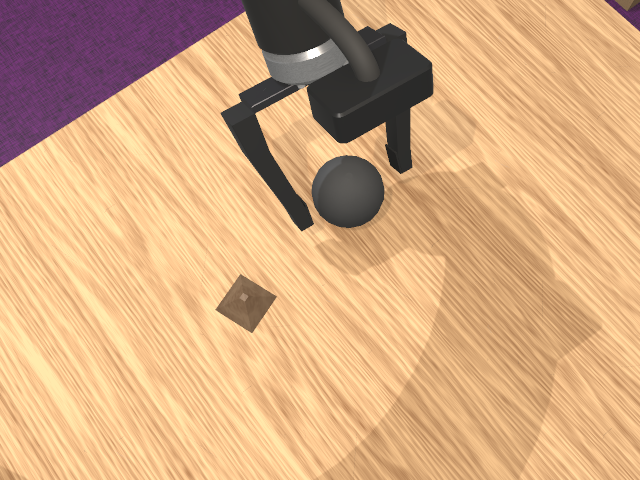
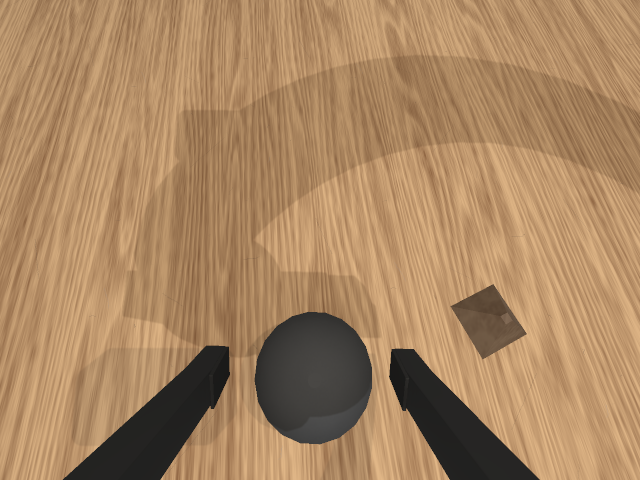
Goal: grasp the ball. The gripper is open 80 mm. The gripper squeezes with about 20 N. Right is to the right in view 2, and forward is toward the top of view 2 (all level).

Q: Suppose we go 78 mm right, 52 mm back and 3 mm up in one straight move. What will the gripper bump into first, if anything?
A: The ball
